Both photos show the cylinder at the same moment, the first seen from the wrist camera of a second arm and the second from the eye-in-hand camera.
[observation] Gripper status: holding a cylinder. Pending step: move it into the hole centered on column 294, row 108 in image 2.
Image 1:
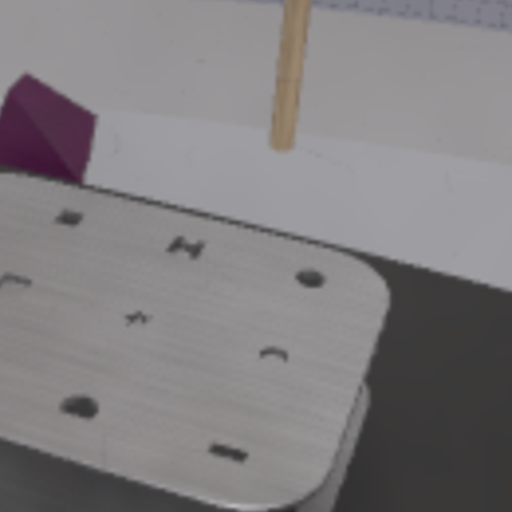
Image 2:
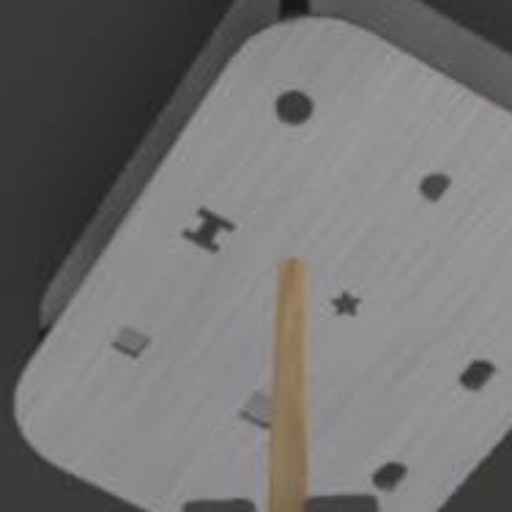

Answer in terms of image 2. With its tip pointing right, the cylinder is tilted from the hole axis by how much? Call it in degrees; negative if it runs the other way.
0.0
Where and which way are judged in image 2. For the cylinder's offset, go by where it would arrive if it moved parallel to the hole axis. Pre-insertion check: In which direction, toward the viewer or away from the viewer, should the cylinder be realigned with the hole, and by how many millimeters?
Toward the viewer, 9.0 mm
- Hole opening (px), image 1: (310, 278)
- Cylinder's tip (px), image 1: (281, 145)
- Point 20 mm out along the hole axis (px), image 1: (324, 187)
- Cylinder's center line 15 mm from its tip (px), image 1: (290, 65)
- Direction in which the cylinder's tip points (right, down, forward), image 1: [-0.06, 0.76, 0.64]
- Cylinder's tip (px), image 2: (292, 270)
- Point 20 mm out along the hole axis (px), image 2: (292, 175)
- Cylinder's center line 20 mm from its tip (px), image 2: (290, 365)
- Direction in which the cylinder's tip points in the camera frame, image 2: [0.08, -0.43, 0.90]
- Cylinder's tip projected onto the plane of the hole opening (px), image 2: (294, 162)
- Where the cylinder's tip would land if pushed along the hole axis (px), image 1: (264, 282)
